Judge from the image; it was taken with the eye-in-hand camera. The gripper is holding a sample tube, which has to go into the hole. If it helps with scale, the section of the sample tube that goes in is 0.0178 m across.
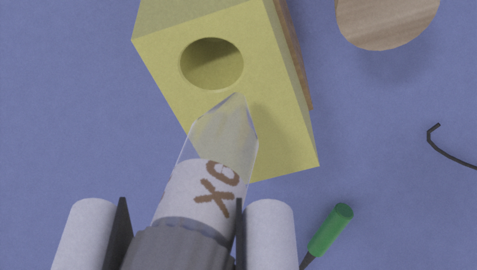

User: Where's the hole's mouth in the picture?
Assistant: (211, 66)
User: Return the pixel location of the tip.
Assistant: (238, 98)
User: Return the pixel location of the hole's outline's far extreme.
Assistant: (212, 91)
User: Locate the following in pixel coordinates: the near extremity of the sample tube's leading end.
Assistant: (238, 92)
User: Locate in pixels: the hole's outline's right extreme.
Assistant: (243, 66)
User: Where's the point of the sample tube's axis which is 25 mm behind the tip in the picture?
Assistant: (215, 165)
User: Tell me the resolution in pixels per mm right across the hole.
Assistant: 3.4
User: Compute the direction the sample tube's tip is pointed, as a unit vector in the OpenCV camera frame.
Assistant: [0.22, -0.70, 0.68]
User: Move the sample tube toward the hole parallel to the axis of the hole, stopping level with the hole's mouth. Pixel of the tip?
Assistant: (236, 66)
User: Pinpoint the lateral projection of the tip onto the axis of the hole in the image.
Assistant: (211, 98)
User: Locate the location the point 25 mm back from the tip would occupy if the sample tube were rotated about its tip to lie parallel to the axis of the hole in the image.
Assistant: (240, 165)
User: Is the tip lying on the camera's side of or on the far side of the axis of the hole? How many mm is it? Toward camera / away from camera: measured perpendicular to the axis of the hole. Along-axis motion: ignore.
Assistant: 0.2 mm to the far side
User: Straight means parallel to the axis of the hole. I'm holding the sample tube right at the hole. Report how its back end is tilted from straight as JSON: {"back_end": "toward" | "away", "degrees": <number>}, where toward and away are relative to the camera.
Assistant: {"back_end": "away", "degrees": 2}
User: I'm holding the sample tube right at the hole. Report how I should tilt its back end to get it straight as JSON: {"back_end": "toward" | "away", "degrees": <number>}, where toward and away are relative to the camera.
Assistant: {"back_end": "toward", "degrees": 2}
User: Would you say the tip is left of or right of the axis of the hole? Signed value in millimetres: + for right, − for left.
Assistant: 7.4
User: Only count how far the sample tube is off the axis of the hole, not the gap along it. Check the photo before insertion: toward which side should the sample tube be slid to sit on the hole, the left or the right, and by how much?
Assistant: The left, 7.4 mm
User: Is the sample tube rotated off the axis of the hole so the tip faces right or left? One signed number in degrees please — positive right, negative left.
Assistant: 14
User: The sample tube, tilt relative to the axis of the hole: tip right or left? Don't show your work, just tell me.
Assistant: right
